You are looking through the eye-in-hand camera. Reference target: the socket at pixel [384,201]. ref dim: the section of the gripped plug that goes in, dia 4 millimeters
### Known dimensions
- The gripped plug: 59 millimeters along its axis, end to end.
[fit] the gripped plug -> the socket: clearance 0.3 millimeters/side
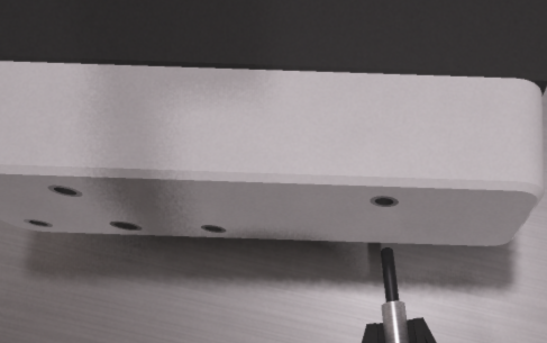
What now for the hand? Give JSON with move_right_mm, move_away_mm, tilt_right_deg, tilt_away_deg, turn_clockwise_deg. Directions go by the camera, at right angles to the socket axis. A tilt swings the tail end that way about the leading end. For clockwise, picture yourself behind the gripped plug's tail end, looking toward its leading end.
{"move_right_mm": -1.2, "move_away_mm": -35.1, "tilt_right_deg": -8, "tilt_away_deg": 8, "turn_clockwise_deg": 0}
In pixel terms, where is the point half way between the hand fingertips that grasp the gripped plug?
[395, 329]
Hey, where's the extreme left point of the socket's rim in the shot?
[374, 200]
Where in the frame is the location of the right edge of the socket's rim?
[393, 202]
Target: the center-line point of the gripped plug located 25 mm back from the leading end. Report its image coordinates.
[395, 327]
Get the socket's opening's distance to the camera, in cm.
11.7 cm
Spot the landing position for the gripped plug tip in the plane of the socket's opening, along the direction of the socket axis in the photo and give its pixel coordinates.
[386, 244]
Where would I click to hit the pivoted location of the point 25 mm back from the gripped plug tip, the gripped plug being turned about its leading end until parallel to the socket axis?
[383, 330]
